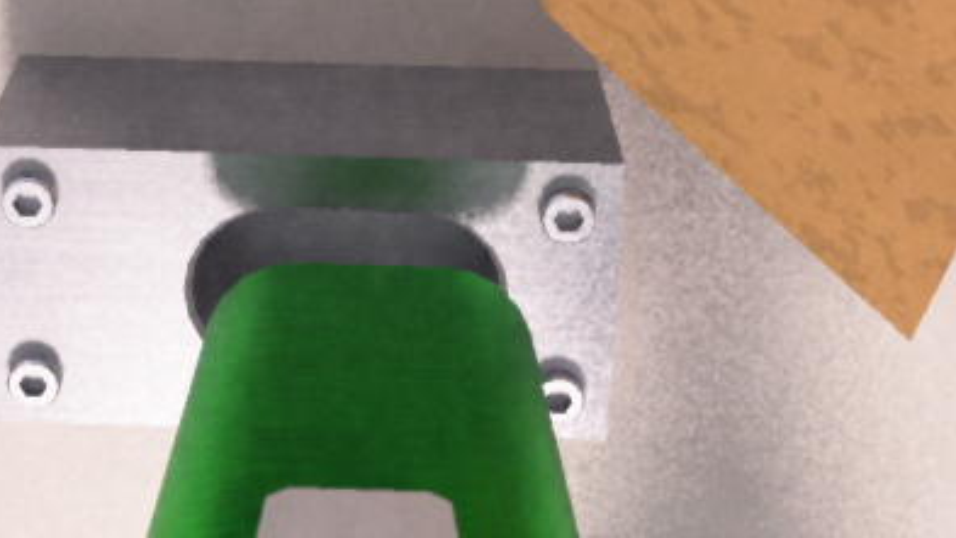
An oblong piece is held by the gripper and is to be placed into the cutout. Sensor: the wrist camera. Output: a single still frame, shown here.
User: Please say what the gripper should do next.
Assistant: Swing the oblong piece's back end 12° away from the camera, pivoting on its tip. Move the oblong piece 2 mm left and 1 mm away from the camera. Then push it straight in.
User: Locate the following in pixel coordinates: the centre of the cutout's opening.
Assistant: [345, 294]
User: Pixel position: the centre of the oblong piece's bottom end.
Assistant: [368, 356]
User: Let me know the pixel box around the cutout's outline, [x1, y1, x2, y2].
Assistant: [192, 213, 499, 373]
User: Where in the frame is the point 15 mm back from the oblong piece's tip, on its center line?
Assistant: [367, 416]
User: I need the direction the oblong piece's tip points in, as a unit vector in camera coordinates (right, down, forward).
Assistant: [0.03, -0.07, 1.00]
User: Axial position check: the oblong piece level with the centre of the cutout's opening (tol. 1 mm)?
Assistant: no
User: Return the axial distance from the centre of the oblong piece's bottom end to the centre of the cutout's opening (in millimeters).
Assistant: 13
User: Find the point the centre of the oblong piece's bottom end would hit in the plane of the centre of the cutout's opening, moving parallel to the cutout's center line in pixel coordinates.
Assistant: [369, 287]
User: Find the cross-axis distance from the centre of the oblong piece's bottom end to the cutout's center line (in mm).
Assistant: 3
